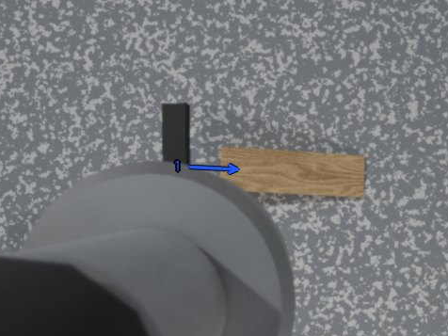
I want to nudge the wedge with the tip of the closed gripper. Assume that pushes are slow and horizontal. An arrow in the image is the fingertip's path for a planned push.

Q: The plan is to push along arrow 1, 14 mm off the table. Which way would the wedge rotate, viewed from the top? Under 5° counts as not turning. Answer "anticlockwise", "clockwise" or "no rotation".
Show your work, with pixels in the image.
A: The push goes from (190, 167) to (237, 169).
In the image, it goes mostly right.
The center of mass is at (275, 171).
The push's line passes through the center of mass.
Pushing right, through the center of mass, slides it with almost no turn.
Answer: no rotation
